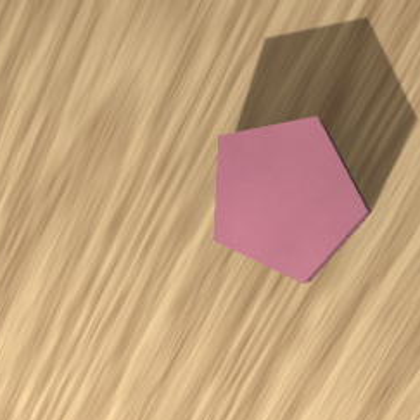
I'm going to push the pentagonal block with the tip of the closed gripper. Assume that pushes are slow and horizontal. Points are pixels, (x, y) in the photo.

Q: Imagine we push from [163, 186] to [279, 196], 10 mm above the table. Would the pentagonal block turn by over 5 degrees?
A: No
